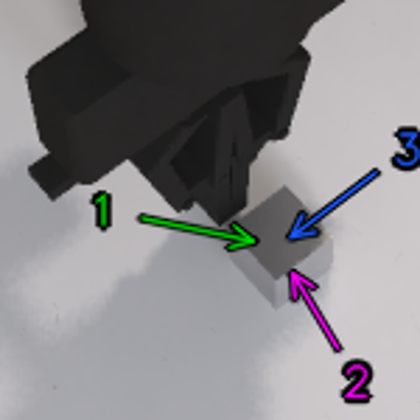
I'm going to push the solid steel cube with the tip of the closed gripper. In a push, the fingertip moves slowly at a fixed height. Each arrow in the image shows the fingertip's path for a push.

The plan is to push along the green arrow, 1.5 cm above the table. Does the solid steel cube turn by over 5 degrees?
Yes
